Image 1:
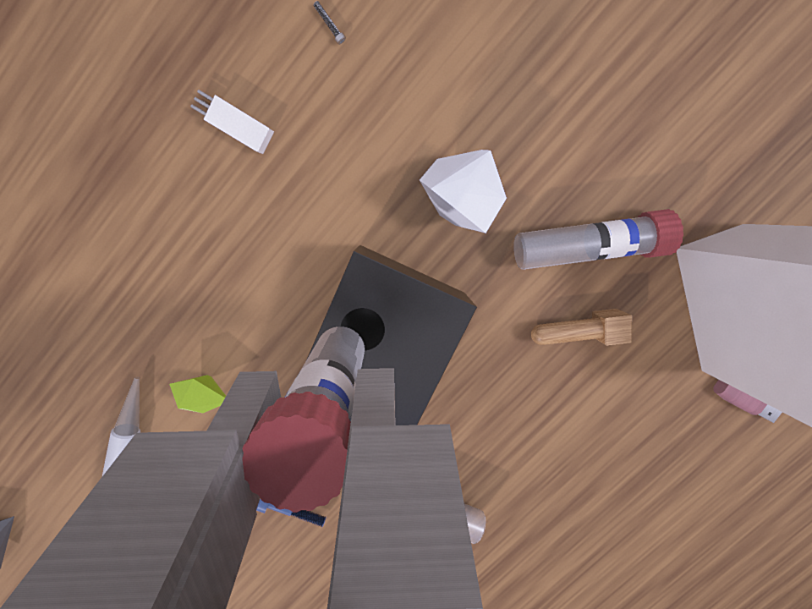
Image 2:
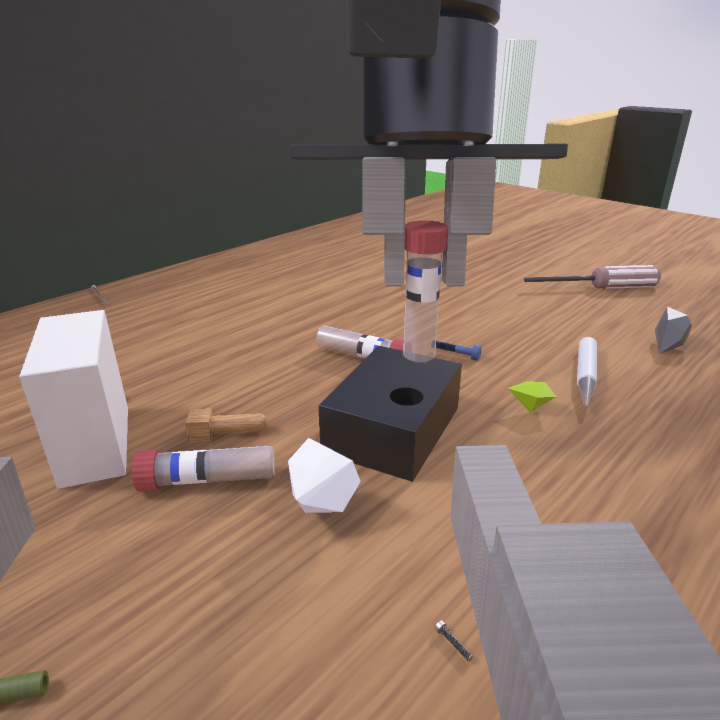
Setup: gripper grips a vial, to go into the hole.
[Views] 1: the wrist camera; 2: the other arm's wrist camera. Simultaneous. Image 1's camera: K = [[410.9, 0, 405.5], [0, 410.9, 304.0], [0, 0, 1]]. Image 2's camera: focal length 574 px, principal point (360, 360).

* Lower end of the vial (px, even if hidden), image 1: (341, 348)
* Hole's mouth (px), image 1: (362, 329)
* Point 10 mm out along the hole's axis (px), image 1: (360, 336)
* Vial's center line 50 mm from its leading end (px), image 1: (315, 413)
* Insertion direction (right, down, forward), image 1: [-0.03, -0.22, 0.98]
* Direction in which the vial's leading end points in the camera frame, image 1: [-0.03, -0.22, 0.98]
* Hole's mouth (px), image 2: (406, 396)
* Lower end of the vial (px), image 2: (419, 355)
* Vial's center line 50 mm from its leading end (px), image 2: (423, 268)
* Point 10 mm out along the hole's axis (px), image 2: (407, 381)
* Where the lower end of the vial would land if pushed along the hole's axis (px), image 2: (417, 396)
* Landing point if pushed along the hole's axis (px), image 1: (348, 328)
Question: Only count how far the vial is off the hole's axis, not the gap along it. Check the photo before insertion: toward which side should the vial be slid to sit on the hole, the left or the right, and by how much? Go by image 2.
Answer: The left, 5.9 mm
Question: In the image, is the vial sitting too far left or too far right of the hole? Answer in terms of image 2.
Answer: Right
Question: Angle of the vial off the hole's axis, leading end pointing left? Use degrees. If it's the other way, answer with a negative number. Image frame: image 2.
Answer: 0
